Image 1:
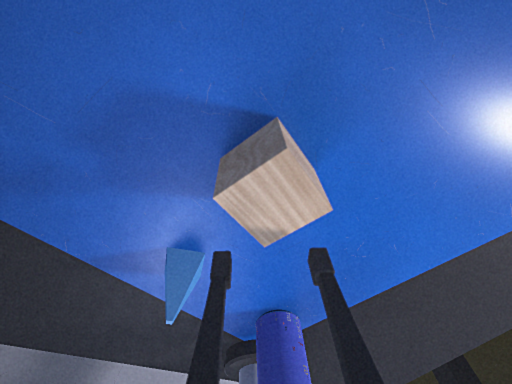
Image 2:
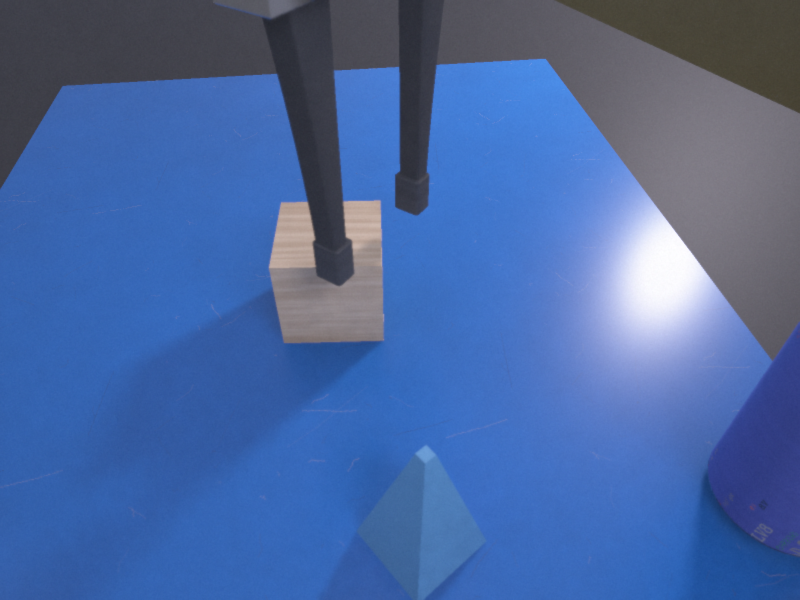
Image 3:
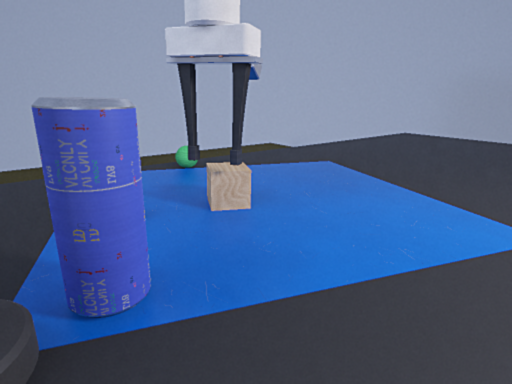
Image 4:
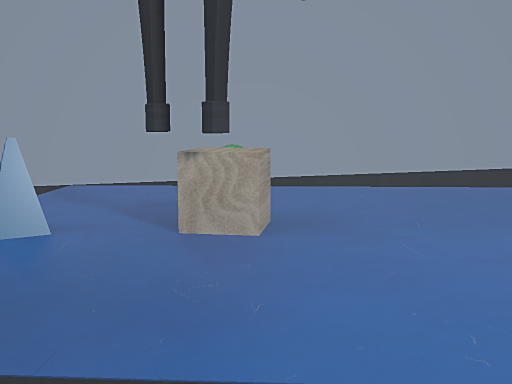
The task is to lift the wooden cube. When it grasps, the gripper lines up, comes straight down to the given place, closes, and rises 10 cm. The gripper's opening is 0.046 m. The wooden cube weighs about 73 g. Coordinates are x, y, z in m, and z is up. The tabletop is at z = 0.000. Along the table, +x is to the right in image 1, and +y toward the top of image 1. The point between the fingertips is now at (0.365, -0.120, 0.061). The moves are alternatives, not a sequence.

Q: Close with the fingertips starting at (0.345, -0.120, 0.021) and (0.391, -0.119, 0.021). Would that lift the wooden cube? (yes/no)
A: no

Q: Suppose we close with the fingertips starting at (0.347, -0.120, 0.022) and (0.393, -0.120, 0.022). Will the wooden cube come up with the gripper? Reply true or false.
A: false

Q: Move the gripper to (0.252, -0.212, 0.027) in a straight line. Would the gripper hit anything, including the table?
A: Yes.

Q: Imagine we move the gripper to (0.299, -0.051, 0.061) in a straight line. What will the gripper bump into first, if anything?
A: Nothing
